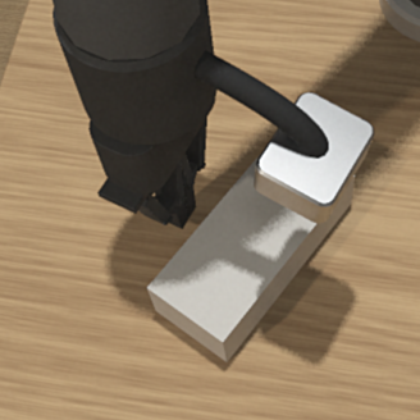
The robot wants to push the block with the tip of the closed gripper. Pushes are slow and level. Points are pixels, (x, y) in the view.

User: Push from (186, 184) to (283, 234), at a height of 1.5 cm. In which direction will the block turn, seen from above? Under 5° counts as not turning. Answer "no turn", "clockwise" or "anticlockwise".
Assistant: clockwise
